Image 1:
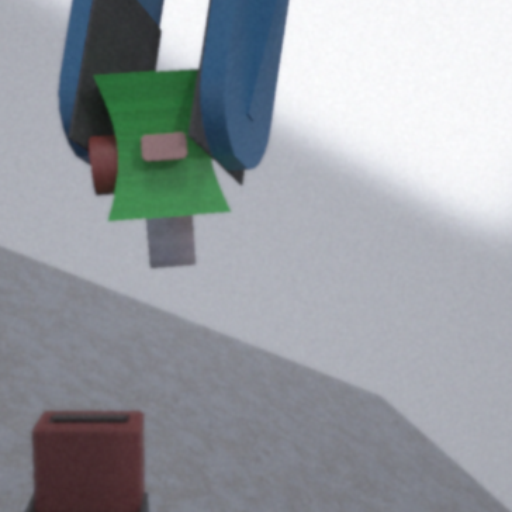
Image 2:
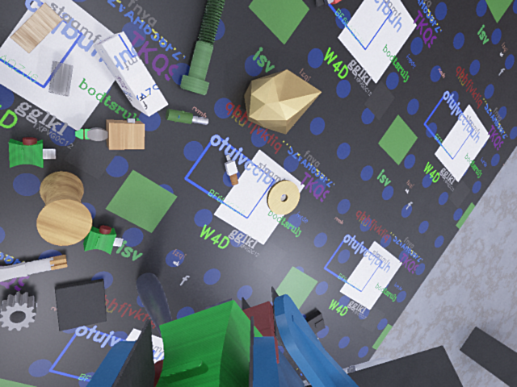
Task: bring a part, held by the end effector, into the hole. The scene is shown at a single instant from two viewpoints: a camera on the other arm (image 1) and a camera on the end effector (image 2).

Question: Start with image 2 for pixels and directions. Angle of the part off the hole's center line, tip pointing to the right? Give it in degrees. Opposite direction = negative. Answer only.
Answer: 4
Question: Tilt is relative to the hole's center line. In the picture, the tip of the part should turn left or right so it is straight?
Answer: left
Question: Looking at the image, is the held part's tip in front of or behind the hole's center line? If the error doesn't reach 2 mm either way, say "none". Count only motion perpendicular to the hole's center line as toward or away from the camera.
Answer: in front
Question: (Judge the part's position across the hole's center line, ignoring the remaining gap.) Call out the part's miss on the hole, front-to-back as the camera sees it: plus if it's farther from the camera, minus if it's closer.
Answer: -40.9 mm
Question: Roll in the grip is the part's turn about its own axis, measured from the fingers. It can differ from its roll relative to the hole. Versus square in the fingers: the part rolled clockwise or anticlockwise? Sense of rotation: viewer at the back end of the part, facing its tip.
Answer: anticlockwise
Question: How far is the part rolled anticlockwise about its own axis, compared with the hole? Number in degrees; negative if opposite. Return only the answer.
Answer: 3
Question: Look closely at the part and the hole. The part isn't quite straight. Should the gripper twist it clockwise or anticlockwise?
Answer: clockwise
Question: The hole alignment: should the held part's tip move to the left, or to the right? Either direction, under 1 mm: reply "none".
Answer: right
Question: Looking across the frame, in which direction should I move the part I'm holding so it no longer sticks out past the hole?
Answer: To the right.
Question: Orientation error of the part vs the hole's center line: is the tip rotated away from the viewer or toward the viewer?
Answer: toward
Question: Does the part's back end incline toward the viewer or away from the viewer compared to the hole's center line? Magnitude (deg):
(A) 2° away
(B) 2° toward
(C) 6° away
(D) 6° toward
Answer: A
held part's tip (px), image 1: [173, 266]
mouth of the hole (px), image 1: [89, 418]
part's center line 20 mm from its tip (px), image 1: [164, 151]
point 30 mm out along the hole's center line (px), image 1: [82, 166]
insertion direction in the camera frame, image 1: [0.00, 0.99, 0.16]
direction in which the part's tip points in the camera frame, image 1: [0.07, 0.98, 0.16]
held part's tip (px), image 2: [220, 304]
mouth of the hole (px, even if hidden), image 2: [258, 364]
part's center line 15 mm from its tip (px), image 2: [211, 356]
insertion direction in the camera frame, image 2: [-0.02, -0.51, 0.86]
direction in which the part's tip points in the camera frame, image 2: [0.05, -0.53, 0.85]
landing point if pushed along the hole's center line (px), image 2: [223, 271]
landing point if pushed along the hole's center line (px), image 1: [173, 334]
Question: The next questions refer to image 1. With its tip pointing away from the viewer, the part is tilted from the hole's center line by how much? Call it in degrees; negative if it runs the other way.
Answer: -1
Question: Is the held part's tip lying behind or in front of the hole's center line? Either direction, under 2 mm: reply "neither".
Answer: behind
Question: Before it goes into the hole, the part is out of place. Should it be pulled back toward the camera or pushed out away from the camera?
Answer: Pulled back
